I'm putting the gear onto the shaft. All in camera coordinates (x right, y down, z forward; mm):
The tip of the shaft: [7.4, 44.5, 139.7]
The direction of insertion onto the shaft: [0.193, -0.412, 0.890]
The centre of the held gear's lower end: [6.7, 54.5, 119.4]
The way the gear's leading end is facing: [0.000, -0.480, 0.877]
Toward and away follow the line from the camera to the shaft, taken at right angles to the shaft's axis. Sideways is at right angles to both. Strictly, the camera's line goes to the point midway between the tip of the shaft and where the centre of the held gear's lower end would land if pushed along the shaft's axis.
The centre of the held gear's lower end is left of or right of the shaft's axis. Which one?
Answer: Right
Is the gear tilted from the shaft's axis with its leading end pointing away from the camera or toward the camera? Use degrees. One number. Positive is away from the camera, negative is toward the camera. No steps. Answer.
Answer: -2.5
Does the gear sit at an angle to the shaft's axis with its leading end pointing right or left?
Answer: Left
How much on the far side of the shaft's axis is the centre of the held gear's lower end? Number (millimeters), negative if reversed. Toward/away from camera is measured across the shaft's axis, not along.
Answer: 0
